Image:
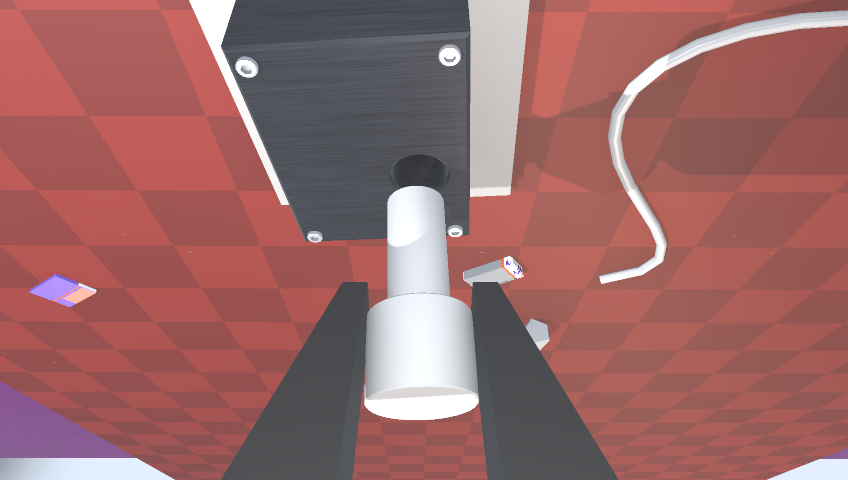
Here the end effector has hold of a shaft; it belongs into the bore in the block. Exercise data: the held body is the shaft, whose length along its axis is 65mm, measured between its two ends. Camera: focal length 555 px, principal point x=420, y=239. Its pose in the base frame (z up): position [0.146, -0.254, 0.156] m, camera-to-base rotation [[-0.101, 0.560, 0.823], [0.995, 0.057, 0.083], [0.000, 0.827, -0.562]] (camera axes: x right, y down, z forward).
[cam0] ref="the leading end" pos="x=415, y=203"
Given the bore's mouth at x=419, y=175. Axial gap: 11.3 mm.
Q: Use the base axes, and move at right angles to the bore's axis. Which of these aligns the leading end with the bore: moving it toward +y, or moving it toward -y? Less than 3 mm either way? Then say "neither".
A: neither
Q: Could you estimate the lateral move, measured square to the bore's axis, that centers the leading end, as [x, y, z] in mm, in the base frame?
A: [-0.6, 1.2, 0.0]
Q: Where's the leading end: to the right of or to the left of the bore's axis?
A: Left
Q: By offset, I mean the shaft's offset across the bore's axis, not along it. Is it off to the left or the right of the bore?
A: left
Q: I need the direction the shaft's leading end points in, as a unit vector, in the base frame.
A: [-0.02, -0.03, -1.00]
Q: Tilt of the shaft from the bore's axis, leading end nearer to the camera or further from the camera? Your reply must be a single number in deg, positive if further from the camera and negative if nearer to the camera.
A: -1
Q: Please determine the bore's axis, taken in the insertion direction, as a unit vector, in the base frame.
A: [0.00, 0.00, -1.00]
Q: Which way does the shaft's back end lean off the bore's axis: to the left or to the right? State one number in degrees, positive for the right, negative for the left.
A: 2
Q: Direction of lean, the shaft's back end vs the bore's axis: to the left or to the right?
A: Right
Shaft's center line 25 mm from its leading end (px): x=417, y=270
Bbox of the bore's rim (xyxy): [391, 156, 447, 193]
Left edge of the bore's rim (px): x=391, y=175
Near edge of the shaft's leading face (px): x=415, y=185
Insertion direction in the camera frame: [0.00, -0.83, 0.56]
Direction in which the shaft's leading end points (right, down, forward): [-0.03, -0.84, 0.55]
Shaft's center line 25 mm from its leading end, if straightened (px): x=415, y=269
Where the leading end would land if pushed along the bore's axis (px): x=415, y=176
